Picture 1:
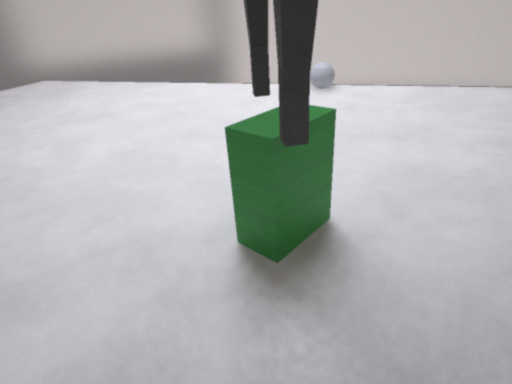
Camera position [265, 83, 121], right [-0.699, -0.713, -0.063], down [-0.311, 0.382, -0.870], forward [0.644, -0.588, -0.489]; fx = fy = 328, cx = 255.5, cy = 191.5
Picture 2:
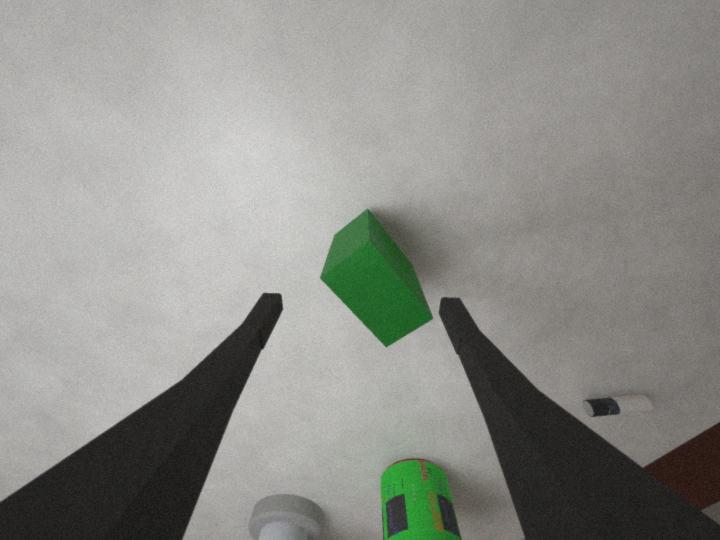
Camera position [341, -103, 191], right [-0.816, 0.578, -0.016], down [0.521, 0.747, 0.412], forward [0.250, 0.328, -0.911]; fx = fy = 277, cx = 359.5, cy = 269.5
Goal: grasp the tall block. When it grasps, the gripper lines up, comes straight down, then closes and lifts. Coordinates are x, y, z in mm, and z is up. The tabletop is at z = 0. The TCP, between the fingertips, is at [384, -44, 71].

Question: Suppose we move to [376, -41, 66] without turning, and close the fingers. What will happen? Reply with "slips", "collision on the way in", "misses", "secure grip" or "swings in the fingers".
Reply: secure grip

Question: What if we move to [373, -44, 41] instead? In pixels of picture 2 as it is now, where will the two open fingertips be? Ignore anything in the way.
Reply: [310, 266] and [443, 269]

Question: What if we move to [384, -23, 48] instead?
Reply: [316, 306] and [446, 309]
